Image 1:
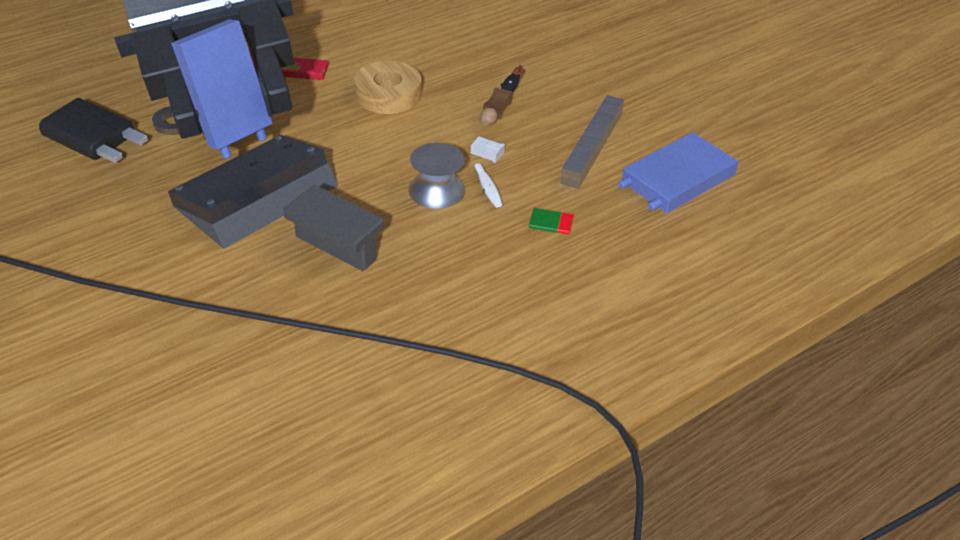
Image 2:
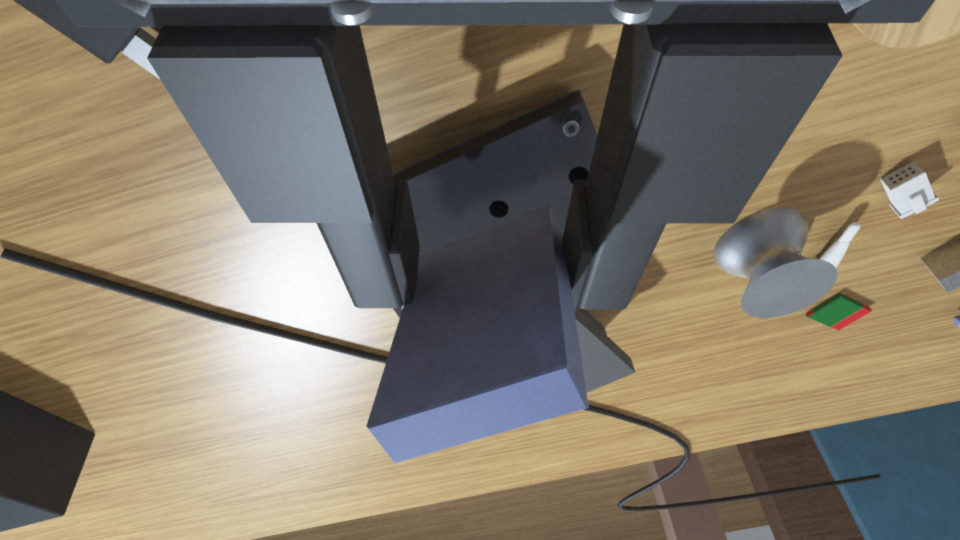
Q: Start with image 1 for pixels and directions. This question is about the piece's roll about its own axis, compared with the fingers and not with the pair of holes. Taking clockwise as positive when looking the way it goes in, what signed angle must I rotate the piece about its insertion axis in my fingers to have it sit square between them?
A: 25°

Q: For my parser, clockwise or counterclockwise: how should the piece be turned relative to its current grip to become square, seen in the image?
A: clockwise

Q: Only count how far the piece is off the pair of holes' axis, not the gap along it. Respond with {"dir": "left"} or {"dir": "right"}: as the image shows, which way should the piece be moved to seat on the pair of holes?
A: {"dir": "right"}

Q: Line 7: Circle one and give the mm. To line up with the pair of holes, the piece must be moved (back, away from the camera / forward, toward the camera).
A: Back, away from the camera, 7.6 mm

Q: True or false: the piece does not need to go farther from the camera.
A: False

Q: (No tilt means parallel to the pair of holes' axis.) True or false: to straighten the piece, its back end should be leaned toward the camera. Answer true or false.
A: true

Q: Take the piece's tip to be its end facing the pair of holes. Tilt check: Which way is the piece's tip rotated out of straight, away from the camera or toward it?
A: The tip is rotated 3° toward the camera.
